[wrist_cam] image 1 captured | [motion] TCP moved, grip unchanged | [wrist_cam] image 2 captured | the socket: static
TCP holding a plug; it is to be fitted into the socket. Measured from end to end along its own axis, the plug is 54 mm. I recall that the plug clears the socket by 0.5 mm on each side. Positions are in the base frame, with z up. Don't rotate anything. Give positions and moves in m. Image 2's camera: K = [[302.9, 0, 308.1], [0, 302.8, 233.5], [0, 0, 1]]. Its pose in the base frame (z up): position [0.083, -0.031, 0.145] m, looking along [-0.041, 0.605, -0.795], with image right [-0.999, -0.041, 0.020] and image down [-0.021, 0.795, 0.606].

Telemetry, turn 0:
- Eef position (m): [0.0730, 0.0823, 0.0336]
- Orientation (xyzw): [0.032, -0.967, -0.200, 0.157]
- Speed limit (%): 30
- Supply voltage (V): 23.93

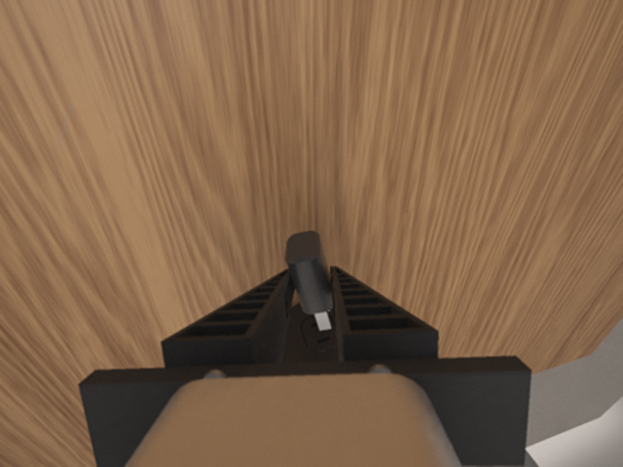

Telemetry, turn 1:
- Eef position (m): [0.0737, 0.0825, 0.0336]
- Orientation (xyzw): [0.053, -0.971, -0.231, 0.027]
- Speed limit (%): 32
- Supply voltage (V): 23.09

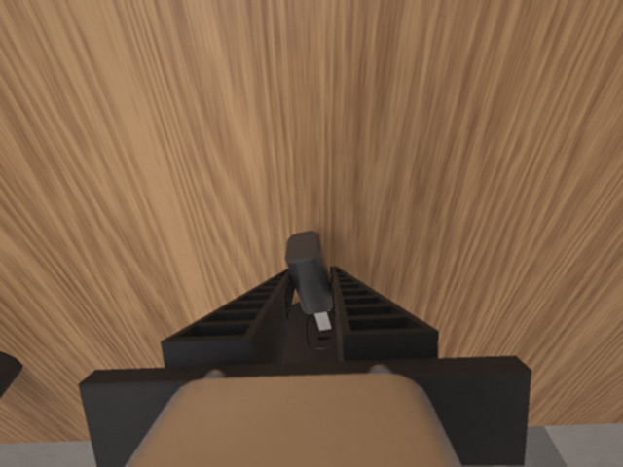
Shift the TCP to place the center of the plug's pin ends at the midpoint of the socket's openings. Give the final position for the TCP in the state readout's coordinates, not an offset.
[0.0726, 0.1023, 0.0259]
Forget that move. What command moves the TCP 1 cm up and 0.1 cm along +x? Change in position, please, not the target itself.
[0.0010, 0.0000, 0.0100]
